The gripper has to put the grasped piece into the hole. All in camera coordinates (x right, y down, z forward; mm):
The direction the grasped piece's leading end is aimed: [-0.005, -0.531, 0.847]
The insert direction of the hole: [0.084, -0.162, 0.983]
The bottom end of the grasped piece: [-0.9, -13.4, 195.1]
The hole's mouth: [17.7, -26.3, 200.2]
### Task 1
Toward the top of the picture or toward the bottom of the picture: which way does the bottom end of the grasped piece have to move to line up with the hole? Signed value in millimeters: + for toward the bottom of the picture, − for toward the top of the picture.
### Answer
-11.9
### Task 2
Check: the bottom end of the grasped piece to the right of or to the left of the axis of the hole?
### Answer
Left
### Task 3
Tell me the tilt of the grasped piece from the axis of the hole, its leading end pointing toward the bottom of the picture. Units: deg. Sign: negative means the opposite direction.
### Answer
-23
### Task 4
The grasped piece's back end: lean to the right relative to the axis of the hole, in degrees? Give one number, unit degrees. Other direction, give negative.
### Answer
5
